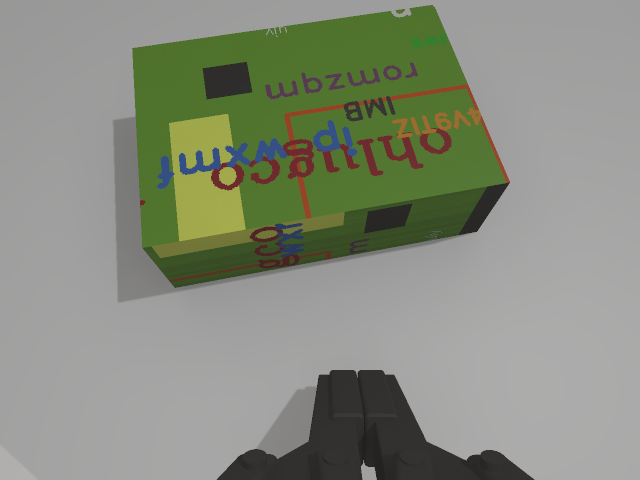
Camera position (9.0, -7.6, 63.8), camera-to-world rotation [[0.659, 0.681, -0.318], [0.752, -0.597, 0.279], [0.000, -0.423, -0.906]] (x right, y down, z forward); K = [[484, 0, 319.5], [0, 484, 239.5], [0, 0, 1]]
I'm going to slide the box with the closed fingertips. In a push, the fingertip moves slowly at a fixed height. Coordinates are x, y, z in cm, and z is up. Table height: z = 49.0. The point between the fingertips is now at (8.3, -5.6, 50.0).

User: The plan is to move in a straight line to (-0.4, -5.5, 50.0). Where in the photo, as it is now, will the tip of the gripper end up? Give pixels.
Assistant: (182, 185)

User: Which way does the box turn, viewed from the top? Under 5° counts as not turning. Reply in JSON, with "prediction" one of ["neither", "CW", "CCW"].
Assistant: {"prediction": "CW"}
